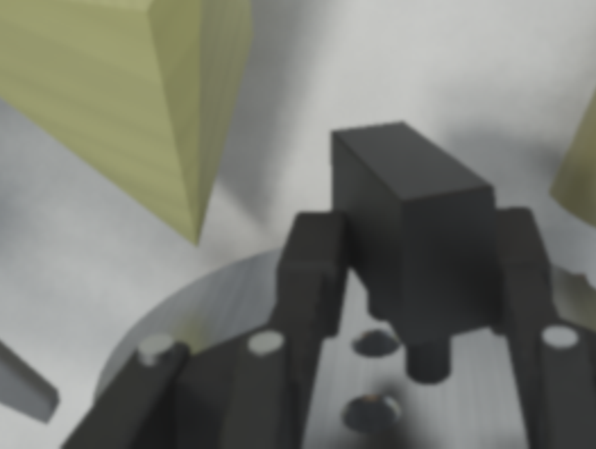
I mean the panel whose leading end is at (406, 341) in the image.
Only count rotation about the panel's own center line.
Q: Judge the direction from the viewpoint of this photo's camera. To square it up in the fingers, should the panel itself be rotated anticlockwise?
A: No
